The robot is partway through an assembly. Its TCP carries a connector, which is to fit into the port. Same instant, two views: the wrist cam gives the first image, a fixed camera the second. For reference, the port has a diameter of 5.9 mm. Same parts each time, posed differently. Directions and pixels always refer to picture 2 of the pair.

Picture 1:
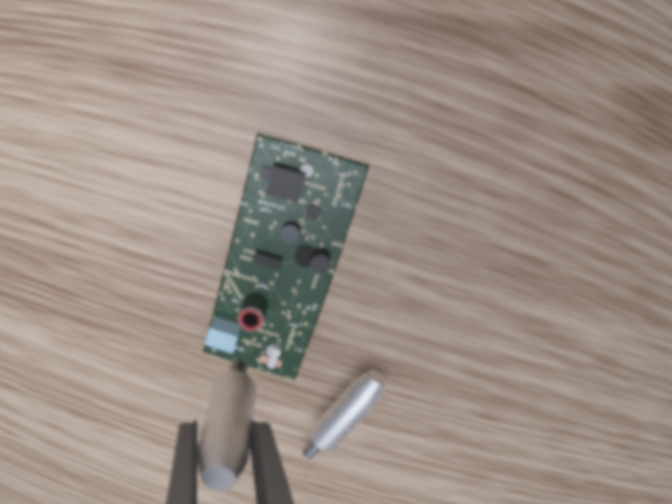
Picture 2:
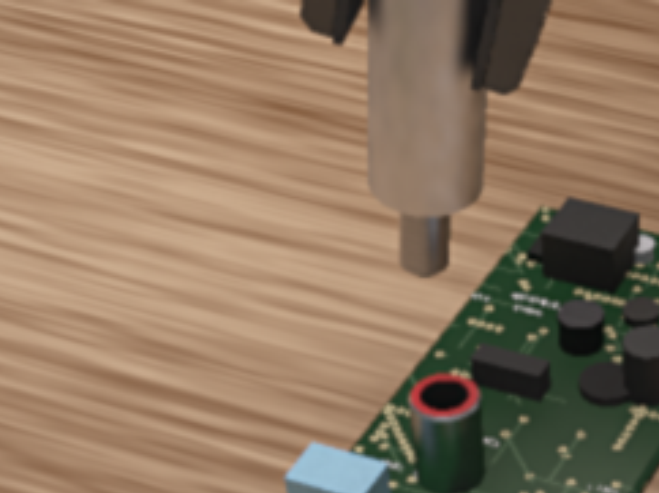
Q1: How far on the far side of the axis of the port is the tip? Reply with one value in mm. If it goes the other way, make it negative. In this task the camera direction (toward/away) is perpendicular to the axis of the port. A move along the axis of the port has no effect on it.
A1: -3.9

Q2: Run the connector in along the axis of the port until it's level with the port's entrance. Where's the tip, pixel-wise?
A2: (437, 417)

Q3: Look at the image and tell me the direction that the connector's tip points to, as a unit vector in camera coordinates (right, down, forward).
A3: [-0.06, 0.68, 0.73]

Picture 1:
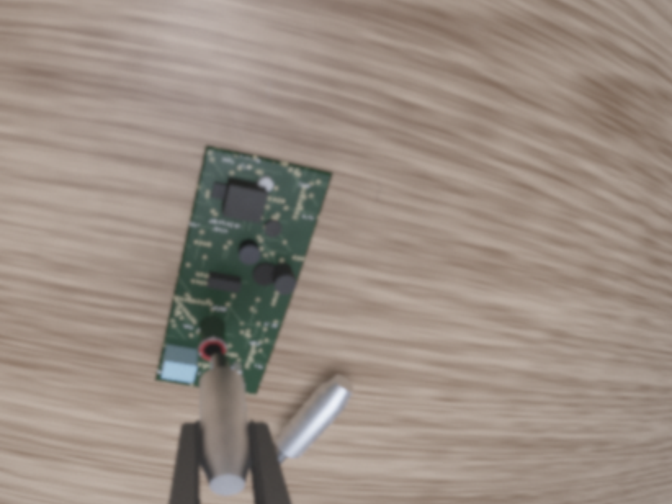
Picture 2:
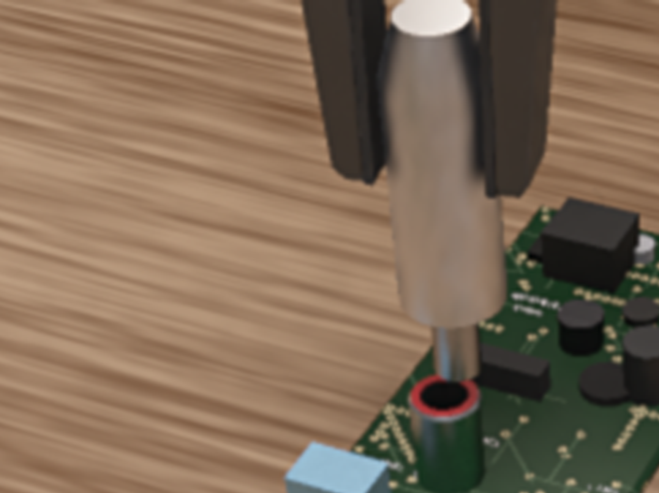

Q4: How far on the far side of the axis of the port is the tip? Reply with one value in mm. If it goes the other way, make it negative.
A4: -0.6

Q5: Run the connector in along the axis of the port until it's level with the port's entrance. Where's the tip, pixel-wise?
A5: (460, 397)

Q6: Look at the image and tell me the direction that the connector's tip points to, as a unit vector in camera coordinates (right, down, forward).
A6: [0.03, 0.69, 0.72]

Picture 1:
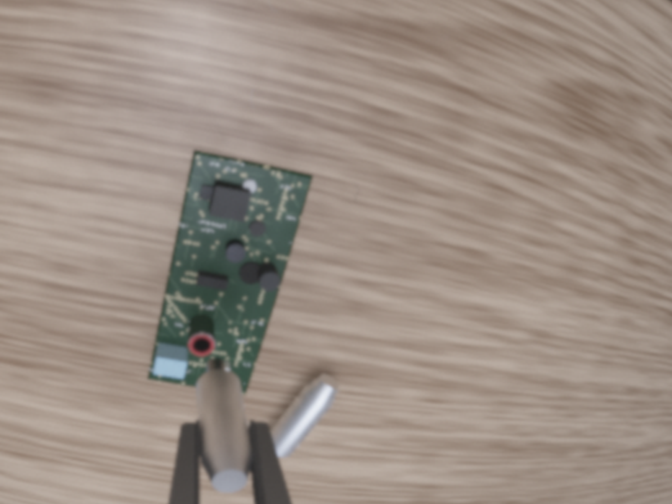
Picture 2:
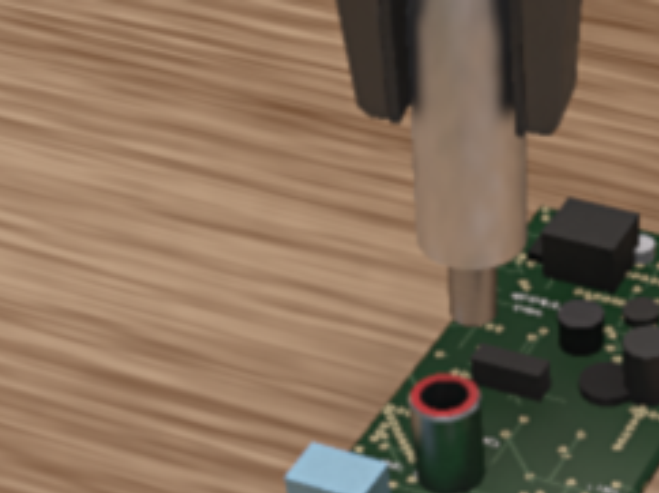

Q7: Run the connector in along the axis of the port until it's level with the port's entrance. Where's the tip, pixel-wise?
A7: (478, 393)

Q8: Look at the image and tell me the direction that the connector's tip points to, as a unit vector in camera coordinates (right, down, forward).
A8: [-0.01, 0.69, 0.72]
